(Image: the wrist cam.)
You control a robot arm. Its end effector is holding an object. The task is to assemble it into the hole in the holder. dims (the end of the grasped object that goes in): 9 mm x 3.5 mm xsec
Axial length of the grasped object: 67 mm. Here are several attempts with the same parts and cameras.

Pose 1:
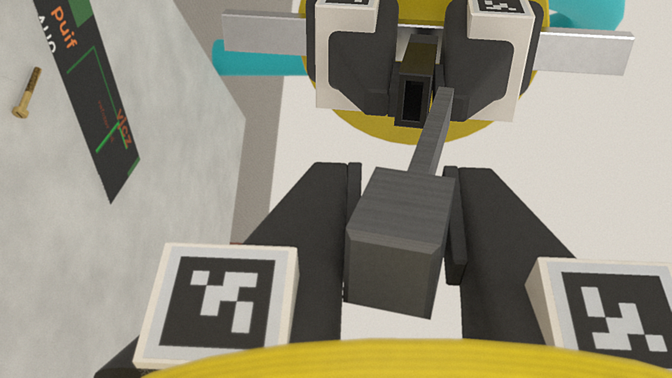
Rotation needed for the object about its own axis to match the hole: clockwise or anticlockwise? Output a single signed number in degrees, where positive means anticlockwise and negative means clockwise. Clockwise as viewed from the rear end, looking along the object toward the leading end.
0
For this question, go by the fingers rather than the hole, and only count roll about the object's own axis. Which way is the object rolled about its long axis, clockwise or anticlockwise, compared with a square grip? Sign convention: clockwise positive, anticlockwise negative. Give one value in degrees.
1
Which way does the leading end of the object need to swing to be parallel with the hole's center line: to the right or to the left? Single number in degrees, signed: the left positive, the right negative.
5
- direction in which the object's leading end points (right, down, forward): [0.27, -0.47, 0.84]
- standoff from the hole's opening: 3 mm

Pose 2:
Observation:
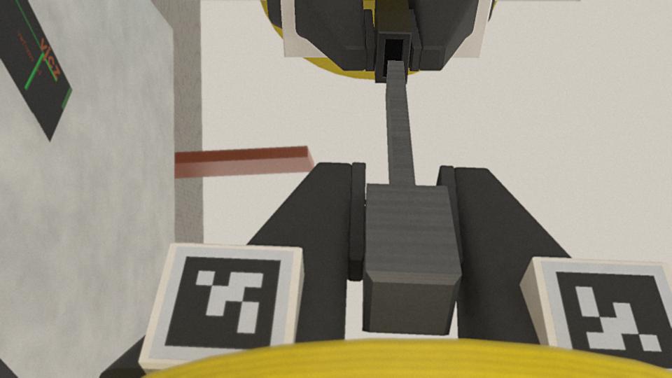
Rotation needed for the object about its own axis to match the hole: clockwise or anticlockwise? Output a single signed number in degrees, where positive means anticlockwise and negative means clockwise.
0
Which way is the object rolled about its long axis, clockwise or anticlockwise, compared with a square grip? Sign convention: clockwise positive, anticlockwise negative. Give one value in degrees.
0
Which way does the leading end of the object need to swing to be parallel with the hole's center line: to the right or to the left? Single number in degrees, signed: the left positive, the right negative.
0
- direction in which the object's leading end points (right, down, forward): [0.05, -0.62, 0.78]
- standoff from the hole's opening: 10 mm

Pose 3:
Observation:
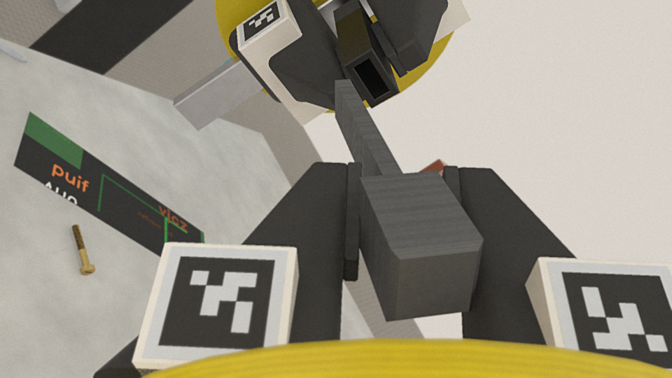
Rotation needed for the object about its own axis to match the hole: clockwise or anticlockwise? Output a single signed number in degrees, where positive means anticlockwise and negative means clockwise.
33
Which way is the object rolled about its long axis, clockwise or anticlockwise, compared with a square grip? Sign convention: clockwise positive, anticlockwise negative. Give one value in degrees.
-1
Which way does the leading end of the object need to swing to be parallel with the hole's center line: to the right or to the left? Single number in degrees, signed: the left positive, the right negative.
-7
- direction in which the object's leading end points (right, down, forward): [-0.18, -0.51, 0.84]
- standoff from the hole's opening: 5 mm

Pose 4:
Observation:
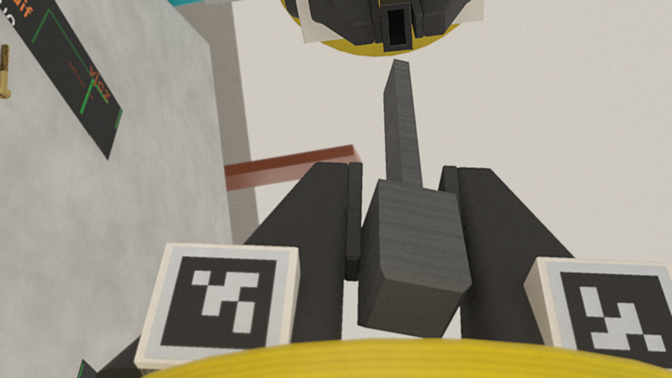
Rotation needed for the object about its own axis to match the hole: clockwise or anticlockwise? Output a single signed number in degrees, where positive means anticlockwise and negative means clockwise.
20
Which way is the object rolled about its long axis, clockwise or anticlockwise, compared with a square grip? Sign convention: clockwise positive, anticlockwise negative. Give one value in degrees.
12
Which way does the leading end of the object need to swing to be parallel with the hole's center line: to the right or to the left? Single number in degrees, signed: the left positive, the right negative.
0
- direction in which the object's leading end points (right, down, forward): [0.04, -0.63, 0.78]
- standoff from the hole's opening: 29 mm

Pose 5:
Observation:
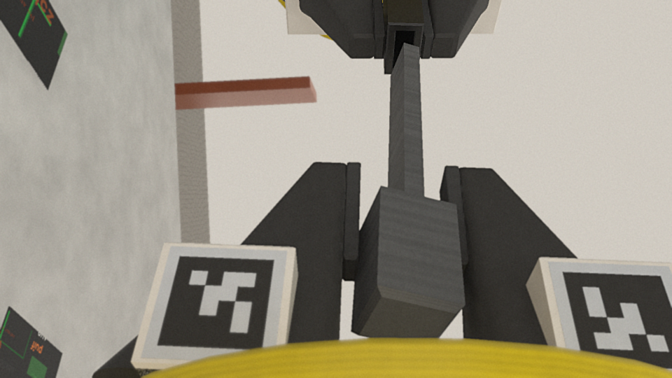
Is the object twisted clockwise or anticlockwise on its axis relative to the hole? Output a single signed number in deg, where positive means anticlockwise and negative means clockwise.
-15
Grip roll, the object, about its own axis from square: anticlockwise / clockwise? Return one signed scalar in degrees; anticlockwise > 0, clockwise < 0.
-15
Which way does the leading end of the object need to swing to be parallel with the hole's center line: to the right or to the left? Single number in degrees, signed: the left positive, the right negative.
2
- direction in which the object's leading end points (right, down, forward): [0.08, -0.71, 0.70]
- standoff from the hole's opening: 4 mm

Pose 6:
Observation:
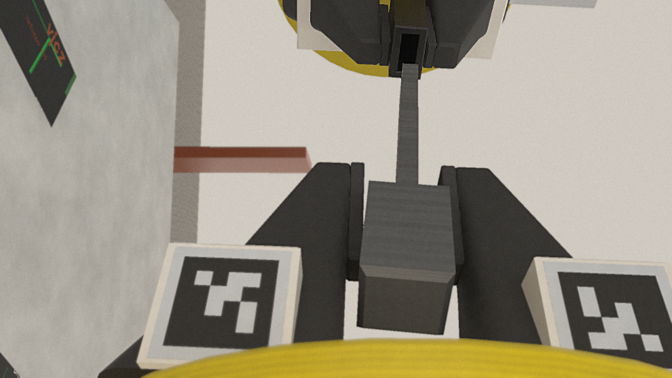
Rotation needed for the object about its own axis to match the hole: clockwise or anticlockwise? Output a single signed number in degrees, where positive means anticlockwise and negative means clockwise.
-2
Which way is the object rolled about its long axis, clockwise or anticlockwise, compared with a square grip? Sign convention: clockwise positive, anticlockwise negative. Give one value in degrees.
0
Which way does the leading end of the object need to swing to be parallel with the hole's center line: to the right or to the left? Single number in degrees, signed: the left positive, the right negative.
2
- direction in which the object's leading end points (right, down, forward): [0.11, -0.60, 0.79]
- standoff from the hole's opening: 11 mm

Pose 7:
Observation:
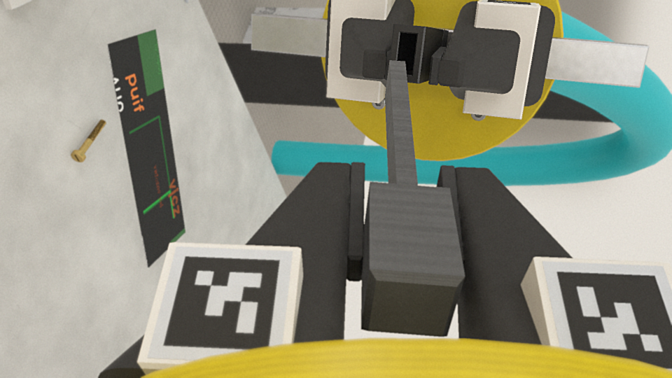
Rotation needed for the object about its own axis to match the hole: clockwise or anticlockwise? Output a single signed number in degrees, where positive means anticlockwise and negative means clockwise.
3
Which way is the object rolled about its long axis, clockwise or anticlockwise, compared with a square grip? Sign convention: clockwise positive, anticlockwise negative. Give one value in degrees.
3
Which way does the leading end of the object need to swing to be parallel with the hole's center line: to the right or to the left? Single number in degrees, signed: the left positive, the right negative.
-14
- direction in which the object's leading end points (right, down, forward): [0.05, -0.62, 0.78]
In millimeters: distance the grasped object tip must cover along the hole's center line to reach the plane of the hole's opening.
Hard to tell from nearly end-on: roughly 3 to 19 mm. A look from the side would settle it.

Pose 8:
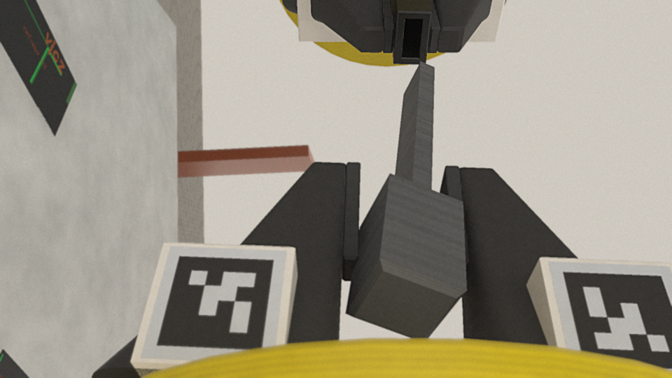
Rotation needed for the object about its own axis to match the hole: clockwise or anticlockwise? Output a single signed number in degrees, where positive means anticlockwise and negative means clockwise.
20
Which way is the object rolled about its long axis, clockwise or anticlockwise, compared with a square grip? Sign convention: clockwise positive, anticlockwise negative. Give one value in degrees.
20
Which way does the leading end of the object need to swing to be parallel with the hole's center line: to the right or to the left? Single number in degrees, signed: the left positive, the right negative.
5
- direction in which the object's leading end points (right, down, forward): [0.14, -0.61, 0.78]
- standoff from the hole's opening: 12 mm
